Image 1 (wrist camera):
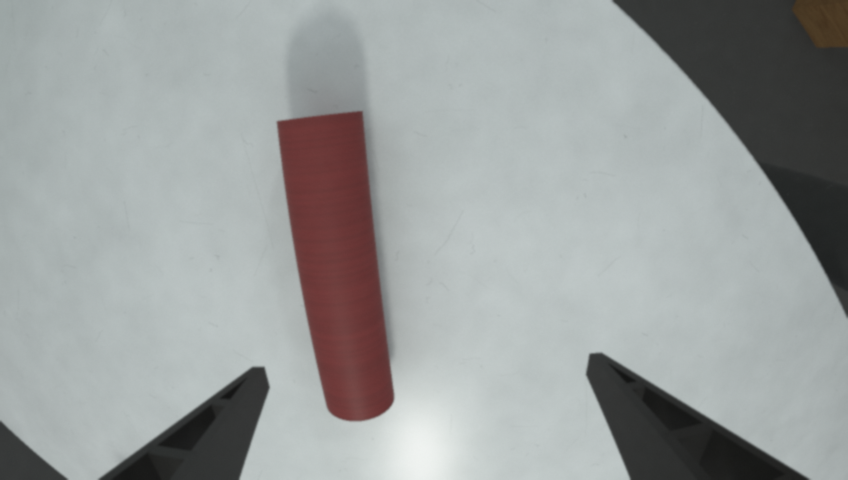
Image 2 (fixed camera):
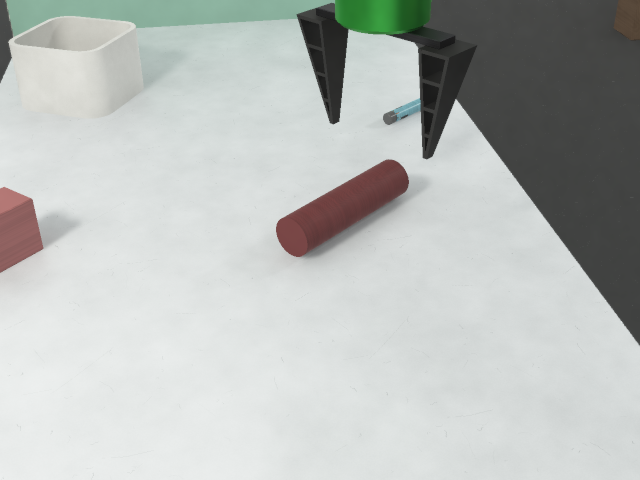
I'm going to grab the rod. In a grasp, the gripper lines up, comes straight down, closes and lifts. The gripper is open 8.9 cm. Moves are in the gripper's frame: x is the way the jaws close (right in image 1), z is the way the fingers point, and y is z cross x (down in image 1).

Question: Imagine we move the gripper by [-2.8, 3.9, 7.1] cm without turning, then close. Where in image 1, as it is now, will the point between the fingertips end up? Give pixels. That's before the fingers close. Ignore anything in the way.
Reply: [365, 356]

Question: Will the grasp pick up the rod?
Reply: Yes
